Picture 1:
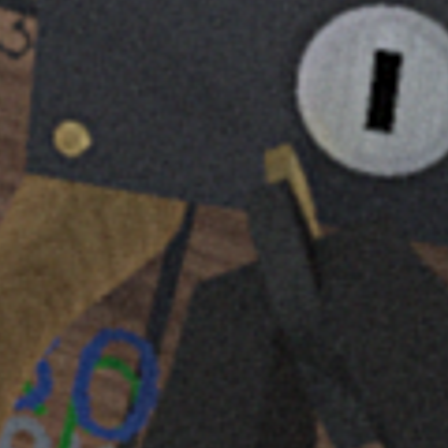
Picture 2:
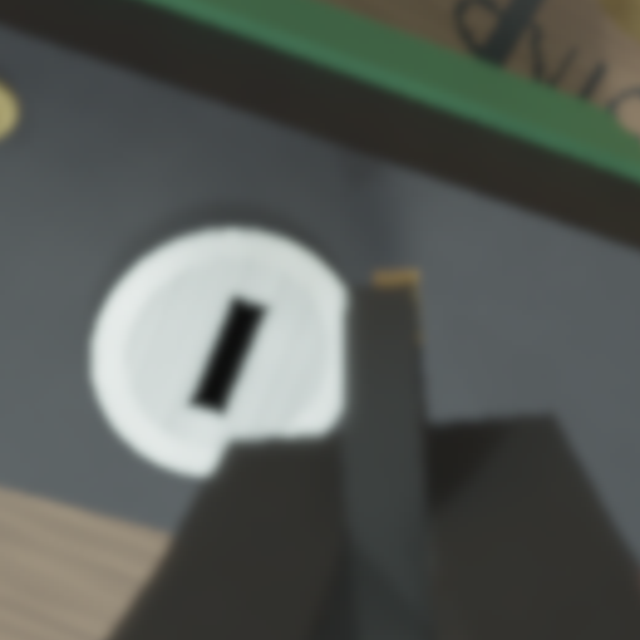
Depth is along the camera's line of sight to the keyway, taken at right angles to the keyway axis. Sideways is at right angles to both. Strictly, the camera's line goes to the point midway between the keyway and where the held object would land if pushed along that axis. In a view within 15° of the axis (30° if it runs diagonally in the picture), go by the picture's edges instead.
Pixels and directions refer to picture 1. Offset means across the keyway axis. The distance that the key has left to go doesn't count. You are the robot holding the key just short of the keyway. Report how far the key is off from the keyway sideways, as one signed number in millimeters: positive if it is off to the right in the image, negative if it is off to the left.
-5.3 mm
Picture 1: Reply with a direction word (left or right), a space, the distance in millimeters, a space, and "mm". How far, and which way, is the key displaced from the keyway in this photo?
left 5.3 mm
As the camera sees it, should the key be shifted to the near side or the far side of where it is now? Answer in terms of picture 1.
the near side
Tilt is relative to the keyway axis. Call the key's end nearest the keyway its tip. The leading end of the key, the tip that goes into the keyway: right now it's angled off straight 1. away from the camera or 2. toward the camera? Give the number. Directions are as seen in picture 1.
1
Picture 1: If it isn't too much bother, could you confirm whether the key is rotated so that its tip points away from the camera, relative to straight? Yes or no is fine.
Yes
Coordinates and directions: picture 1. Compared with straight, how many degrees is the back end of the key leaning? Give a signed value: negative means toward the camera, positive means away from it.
-5°
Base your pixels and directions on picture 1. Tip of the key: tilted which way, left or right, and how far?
12° to the left
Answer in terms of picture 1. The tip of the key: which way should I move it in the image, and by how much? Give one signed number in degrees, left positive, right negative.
-12°
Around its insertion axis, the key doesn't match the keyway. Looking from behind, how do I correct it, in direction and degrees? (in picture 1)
Clockwise by 28°
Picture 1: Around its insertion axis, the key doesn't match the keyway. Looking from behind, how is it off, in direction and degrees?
Counter-clockwise by 28°
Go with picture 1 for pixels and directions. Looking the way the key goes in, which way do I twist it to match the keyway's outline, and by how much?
Clockwise, 28°
